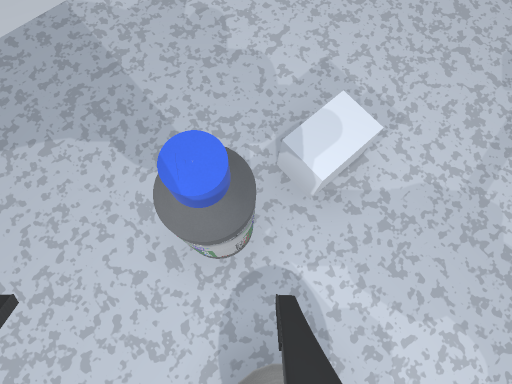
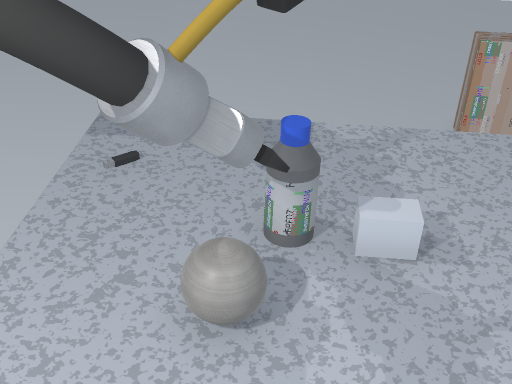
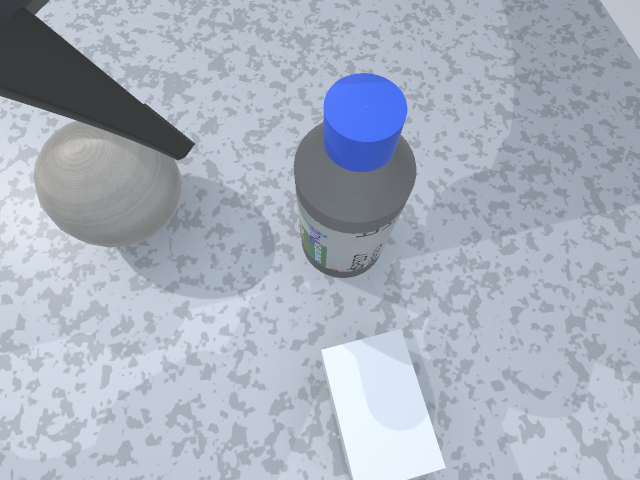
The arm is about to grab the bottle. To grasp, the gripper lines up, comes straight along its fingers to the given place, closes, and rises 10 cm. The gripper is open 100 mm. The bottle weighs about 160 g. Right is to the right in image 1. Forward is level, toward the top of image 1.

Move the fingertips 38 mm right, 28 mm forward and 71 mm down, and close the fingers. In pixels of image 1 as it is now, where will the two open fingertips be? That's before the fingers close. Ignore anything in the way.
[165, 248] and [325, 249]

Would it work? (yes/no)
no

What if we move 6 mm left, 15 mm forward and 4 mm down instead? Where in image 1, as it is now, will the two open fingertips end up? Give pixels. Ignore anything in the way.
[15, 258] and [259, 259]

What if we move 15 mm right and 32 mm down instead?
[92, 296] and [300, 296]
